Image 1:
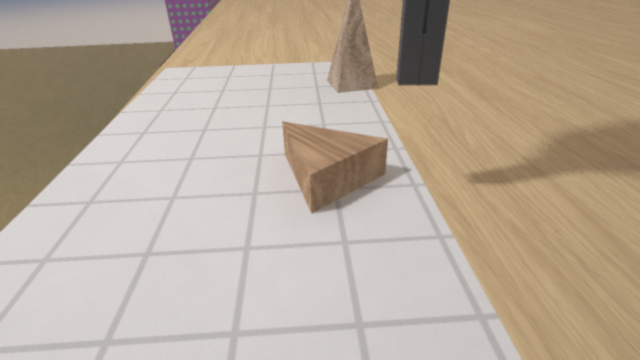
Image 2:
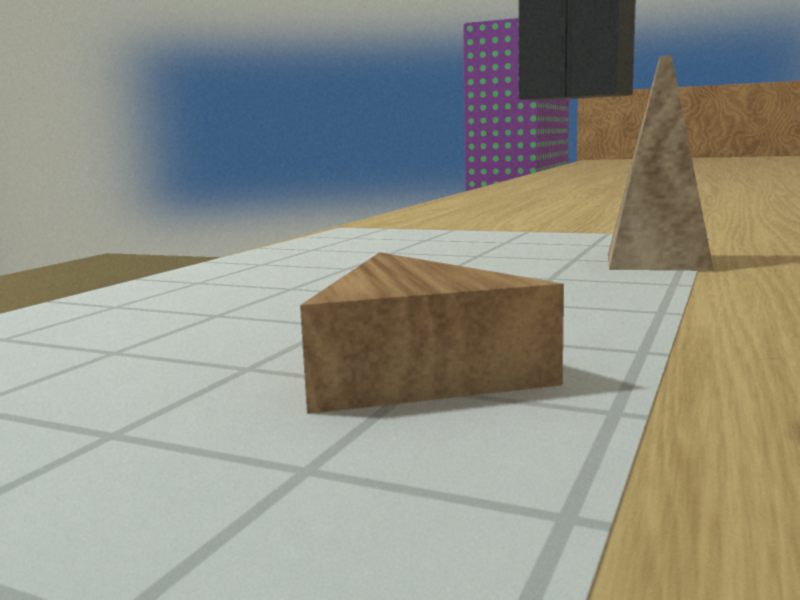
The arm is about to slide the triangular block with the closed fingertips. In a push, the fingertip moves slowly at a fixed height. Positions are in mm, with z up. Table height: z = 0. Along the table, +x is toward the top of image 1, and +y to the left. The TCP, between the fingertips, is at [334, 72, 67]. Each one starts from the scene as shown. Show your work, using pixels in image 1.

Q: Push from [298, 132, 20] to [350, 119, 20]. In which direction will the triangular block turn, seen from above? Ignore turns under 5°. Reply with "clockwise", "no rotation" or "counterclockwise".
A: Center of mass: [326, 160]
Path: [299, 201] to [324, 151]
The line of the push goes through the center of mass.
That leaves almost no lever to turn it.
Answer: no rotation

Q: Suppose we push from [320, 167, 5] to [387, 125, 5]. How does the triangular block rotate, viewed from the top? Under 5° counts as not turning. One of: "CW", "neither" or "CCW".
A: Center of mass: [326, 160]
Path: [239, 202] to [315, 147]
Looking along the push, its line passes 25 mm left of the center of mass.
Pushing on the left turns it clockwise.
Answer: CW

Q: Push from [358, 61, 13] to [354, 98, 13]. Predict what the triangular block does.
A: Center of mass: [326, 160]
Path: [415, 154] to [357, 158]
The line of the push goes through the center of mass.
That leaves almost no lever to turn it.
Answer: It slides along with almost no turn.
